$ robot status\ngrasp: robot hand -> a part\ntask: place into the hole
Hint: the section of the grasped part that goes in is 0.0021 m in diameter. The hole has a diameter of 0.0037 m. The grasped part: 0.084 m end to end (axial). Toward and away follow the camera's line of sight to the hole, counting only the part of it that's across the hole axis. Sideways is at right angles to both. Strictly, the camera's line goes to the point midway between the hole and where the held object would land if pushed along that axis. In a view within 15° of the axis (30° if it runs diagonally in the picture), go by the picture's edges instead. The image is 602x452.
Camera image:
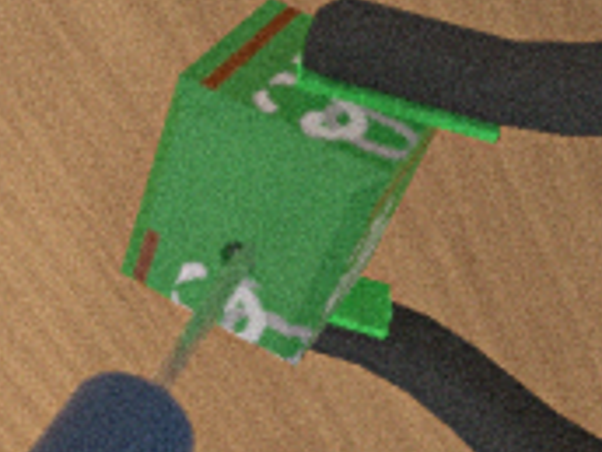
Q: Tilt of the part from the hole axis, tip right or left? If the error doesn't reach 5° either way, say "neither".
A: neither
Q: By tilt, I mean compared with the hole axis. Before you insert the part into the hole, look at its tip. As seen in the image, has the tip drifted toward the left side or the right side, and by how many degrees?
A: The left side, 4 degrees
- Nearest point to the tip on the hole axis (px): x=237, y=259
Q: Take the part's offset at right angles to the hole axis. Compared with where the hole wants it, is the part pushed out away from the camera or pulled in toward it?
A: Pulled in
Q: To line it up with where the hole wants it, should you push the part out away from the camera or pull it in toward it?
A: Push out
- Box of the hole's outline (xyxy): [220, 241, 256, 275]
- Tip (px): x=254, y=242
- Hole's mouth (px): x=237, y=258
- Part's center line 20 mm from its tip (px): x=182, y=350
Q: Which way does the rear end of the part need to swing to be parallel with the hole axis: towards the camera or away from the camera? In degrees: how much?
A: 6° away
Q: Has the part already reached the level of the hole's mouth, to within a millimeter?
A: Yes
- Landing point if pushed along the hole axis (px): x=254, y=241
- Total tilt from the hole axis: 7°
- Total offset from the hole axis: 2.8 mm
